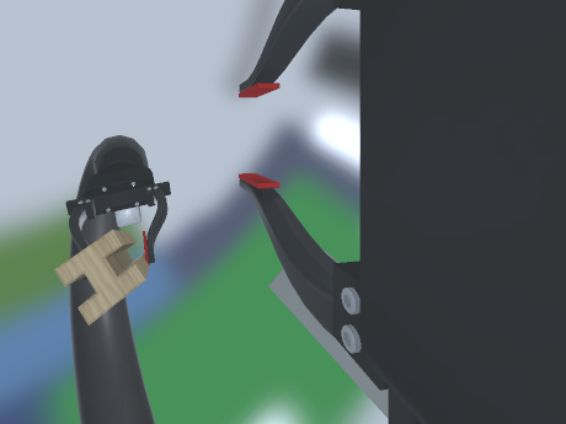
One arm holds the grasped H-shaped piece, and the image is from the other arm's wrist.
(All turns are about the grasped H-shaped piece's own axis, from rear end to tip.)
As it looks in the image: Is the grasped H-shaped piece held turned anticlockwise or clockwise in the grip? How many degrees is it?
24° anticlockwise

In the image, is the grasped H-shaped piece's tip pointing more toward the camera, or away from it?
Toward

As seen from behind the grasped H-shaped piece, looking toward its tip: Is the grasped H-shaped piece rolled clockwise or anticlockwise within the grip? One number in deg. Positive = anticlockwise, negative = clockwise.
-24
